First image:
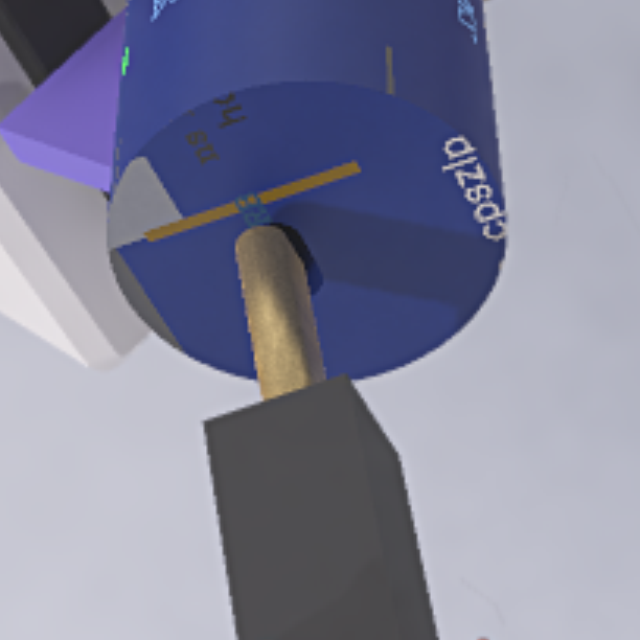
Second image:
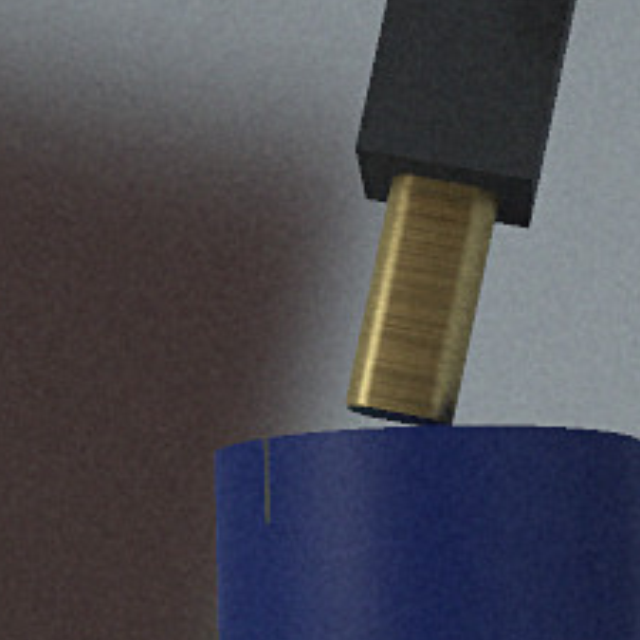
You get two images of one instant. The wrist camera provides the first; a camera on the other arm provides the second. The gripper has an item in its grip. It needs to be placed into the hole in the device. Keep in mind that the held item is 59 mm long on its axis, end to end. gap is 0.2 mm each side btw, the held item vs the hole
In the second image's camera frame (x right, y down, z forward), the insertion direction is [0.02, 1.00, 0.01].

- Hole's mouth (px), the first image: (285,262)
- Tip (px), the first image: (269,254)
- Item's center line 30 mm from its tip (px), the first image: (333,594)
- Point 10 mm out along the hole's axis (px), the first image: (285,351)
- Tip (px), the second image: (397,417)
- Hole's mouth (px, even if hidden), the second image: (440,447)
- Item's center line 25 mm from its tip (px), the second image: (467,84)
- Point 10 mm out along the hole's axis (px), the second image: (437,308)
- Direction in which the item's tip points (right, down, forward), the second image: [-0.20, 0.98, -0.05]
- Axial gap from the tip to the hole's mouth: 2 mm
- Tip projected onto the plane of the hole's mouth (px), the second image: (398,448)
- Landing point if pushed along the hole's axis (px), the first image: (269,235)

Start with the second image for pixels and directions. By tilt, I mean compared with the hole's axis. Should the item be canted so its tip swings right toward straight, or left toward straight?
Right

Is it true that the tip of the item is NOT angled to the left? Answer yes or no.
no

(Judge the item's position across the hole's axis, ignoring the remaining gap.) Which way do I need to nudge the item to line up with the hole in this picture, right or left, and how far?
Right, 3 mm

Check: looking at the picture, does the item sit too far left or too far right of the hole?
Too far left

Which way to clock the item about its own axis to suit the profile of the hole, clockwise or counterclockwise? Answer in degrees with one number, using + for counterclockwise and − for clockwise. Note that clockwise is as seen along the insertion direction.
2.3

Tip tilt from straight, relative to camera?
4.0° toward the camera.

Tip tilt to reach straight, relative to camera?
4.0° away from the camera.
